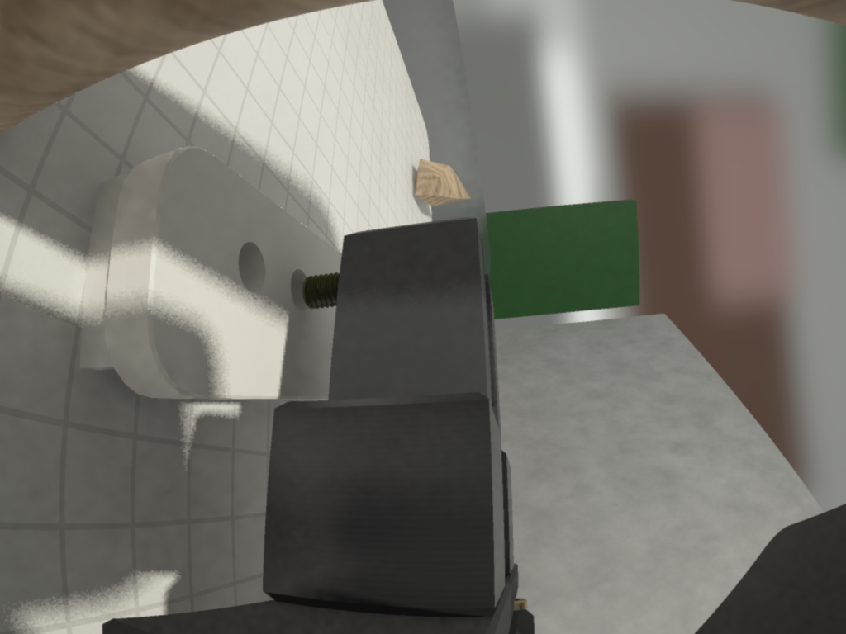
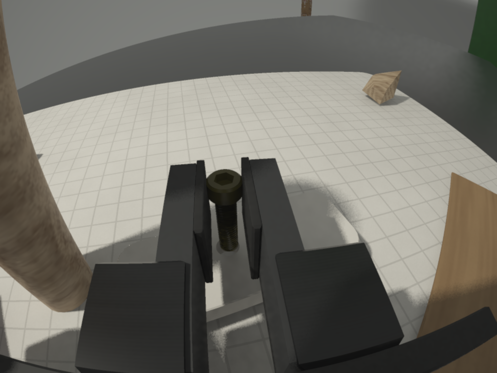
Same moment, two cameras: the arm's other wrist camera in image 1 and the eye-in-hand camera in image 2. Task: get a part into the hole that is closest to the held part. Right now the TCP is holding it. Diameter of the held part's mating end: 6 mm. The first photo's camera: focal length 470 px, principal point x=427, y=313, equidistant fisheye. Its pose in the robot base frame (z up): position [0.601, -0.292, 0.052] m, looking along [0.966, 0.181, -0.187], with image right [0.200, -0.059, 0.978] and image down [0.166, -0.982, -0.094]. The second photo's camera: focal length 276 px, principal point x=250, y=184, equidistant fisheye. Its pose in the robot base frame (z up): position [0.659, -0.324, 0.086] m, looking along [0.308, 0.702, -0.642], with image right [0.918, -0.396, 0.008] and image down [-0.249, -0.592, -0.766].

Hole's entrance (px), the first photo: x=300, y=290
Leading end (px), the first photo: x=309, y=292
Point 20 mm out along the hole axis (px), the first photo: x=410, y=277
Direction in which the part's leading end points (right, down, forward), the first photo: [-0.98, 0.09, 0.19]
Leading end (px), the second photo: x=229, y=244
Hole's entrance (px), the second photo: x=227, y=246
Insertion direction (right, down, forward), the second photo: [-0.01, 0.77, 0.64]
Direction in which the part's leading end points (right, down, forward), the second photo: [-0.01, 0.77, 0.64]
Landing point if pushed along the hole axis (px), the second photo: x=229, y=247
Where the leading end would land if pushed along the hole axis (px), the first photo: x=301, y=293
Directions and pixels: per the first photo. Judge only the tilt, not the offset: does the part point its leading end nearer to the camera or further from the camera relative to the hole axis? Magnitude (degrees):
0.0°
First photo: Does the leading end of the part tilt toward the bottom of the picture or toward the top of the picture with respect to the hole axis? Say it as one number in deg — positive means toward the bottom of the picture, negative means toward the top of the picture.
0.0
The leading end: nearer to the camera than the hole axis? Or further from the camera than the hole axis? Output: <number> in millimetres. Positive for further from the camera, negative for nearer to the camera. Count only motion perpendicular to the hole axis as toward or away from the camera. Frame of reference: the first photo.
0.2
